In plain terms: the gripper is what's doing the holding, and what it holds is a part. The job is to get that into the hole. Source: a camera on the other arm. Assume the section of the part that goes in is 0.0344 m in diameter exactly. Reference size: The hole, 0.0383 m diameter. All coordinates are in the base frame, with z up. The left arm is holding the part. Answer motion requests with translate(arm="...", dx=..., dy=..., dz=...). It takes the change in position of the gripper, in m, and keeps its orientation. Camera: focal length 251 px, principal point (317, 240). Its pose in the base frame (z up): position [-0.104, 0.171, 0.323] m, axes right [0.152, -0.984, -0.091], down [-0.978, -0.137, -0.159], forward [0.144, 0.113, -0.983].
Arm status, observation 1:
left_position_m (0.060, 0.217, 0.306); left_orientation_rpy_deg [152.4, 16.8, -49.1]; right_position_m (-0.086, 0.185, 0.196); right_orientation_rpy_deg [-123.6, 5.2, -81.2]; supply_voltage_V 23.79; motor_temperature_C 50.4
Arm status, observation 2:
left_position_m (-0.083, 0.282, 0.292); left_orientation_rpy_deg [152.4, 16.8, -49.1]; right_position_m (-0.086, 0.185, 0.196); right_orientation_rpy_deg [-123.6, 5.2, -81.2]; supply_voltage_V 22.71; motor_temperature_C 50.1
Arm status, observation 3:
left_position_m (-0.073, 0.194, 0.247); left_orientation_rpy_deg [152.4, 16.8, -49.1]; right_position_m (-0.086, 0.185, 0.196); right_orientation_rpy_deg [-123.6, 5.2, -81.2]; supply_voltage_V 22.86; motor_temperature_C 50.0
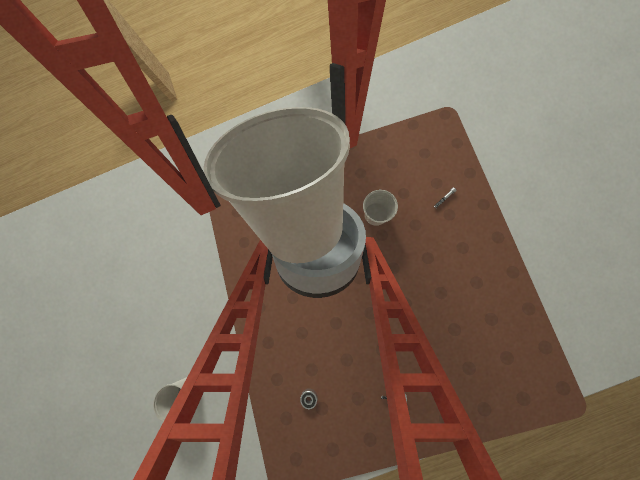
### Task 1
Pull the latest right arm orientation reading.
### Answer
[-123.6, 5.2, -81.2]

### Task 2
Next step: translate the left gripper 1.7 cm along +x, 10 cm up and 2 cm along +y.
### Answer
translate(arm="left", dx=0.017, dy=0.020, dz=0.100)

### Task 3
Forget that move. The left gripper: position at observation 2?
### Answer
(-0.083, 0.282, 0.292)

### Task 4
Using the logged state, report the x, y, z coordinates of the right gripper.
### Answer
(-0.086, 0.185, 0.196)

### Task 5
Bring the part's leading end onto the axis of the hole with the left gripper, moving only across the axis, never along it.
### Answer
translate(arm="left", dx=0.003, dy=-0.005, dz=-0.001)
